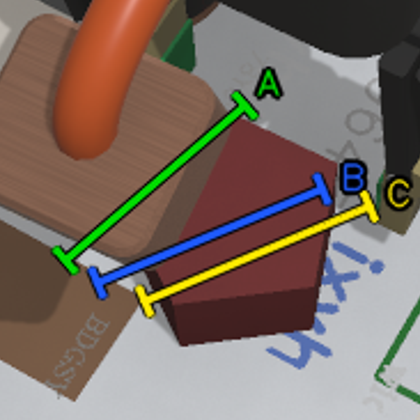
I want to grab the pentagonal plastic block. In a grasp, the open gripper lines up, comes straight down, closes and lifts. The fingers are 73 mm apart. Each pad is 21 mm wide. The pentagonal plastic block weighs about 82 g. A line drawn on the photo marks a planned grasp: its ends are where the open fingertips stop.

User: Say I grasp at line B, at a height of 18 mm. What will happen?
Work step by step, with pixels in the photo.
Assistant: Open fingertips: [97, 282] and [322, 189]
Way in: a finger hits the pentagonal plastic block at [333, 184].
Answer: A finger hits the pentagonal plastic block on the way in.
